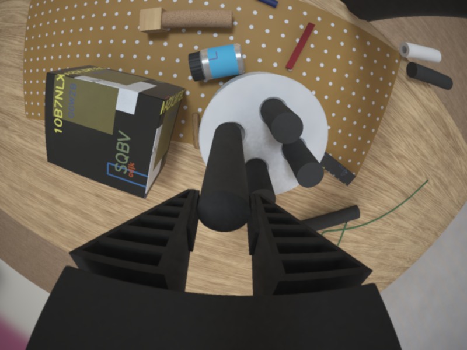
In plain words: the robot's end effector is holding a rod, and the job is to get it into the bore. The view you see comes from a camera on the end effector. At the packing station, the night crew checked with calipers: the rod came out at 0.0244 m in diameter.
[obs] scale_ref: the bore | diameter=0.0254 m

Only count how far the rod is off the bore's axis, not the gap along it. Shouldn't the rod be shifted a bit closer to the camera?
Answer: No
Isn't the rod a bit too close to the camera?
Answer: Yes
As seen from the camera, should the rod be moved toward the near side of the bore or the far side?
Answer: far
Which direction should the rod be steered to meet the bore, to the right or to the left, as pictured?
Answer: It should be steered to the right.
